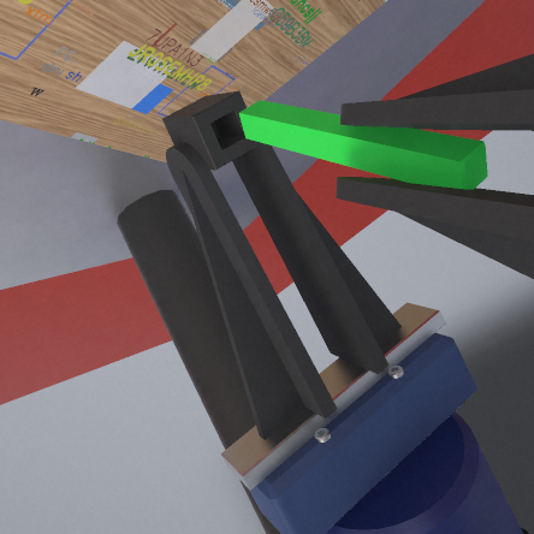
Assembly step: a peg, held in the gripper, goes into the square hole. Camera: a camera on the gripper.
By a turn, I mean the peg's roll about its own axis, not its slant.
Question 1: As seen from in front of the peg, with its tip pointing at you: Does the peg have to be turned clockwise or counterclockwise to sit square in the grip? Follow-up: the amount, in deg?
30.7 degrees counterclockwise

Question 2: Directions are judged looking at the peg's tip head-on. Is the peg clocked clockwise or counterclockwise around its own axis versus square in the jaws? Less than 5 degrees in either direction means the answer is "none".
Clockwise

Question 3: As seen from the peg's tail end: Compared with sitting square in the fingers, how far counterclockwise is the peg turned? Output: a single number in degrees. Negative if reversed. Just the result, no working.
30.7
